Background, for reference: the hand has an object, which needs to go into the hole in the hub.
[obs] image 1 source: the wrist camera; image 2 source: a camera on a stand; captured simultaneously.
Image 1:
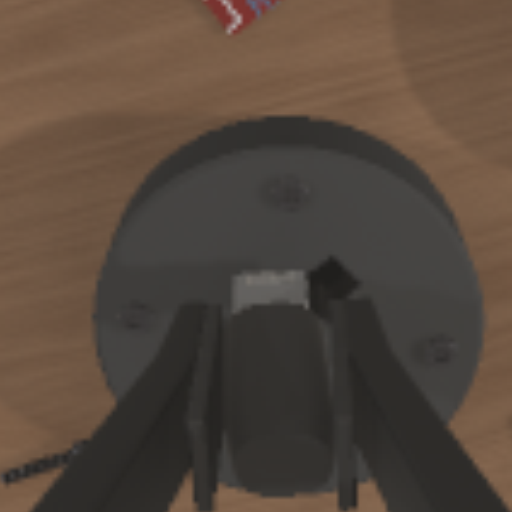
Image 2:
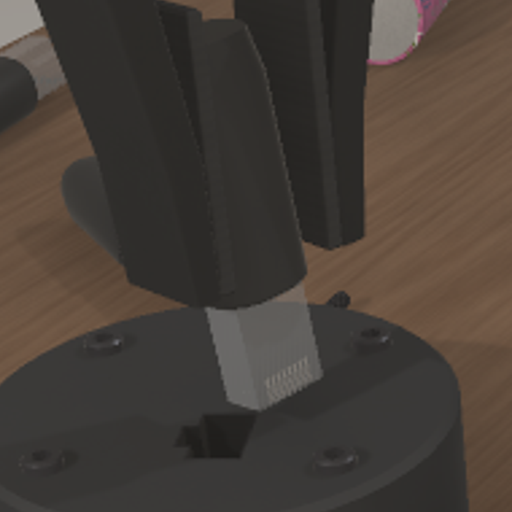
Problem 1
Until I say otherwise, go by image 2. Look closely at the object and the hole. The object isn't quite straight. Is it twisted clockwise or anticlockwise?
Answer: clockwise

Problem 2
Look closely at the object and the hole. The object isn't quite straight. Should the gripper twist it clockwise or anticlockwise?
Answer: anticlockwise

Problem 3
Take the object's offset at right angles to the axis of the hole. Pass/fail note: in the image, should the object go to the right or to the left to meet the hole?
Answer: To the left

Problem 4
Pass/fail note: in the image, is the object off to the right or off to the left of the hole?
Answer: Off to the right

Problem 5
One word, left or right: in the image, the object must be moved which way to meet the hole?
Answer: left

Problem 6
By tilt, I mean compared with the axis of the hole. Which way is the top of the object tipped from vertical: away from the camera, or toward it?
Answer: away

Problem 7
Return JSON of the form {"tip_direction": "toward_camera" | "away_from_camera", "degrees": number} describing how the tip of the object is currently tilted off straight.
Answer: {"tip_direction": "toward_camera", "degrees": 3}

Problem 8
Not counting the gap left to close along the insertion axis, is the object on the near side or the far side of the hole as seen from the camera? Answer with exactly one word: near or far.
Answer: far

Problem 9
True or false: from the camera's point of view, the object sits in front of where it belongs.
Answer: False

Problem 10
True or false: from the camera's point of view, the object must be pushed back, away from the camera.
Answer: False

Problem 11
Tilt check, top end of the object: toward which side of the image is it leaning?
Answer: Left

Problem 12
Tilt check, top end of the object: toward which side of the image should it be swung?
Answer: Right
